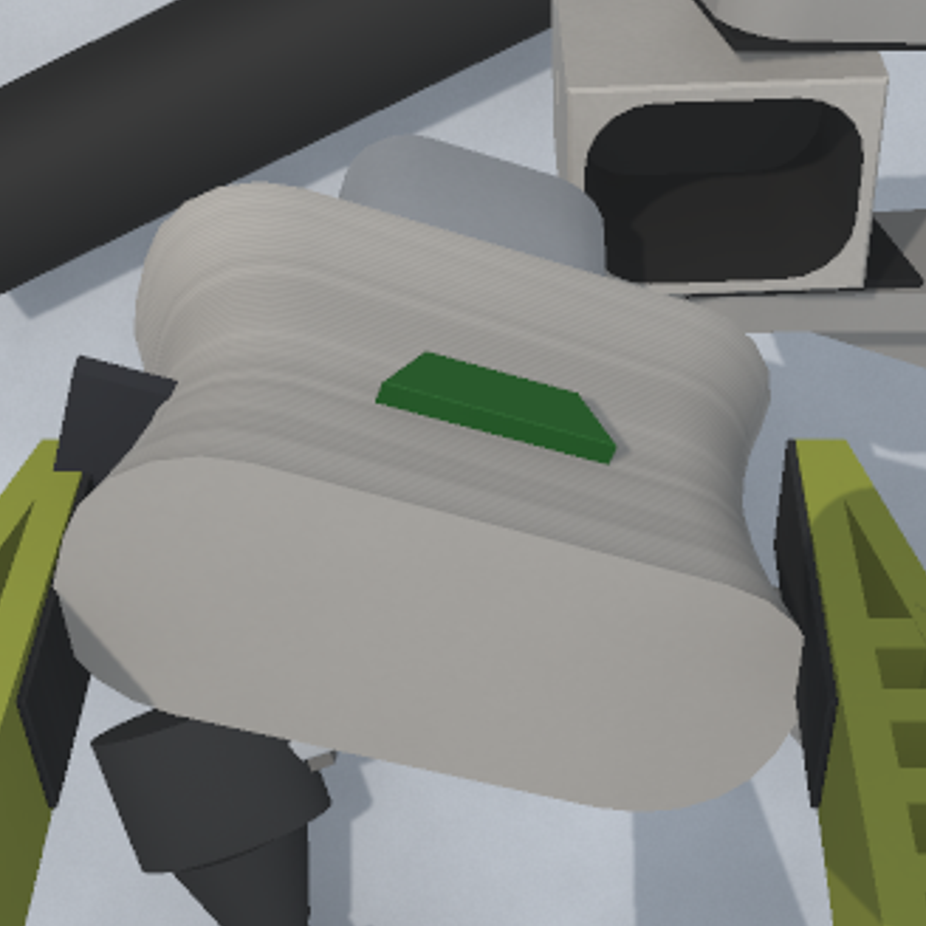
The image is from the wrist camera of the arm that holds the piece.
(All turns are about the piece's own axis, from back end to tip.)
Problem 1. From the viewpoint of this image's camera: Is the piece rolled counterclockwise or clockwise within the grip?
Clockwise

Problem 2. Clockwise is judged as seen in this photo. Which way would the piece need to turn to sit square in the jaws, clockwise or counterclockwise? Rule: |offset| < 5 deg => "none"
Counterclockwise

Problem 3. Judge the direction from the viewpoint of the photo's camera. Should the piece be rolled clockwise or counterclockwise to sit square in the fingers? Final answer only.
Counterclockwise

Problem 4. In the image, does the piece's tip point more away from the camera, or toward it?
Away

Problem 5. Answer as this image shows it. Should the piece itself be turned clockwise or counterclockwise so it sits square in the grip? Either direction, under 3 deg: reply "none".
Counterclockwise
